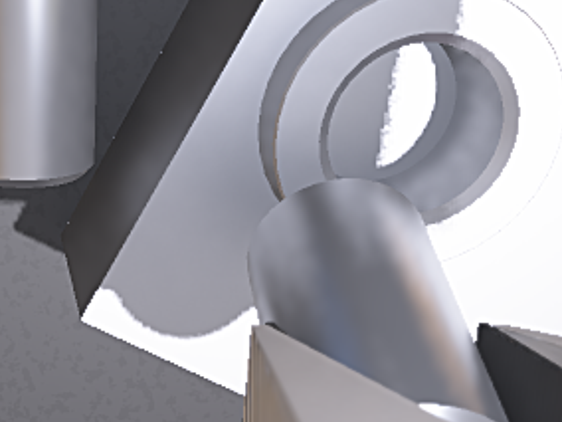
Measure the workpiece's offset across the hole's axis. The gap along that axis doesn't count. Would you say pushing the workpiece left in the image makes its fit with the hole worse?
Yes

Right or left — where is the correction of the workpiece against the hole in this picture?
Right

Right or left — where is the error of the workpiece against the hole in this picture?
Left

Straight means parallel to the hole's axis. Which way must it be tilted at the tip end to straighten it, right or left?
left

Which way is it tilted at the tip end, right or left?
right

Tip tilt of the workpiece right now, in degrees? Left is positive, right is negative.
-3°

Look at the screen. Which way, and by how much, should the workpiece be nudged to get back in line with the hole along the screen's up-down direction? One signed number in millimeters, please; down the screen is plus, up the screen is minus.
-14.2 mm

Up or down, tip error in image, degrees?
Up 15°

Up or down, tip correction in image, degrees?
Down 15°

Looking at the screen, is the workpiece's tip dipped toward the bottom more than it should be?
No
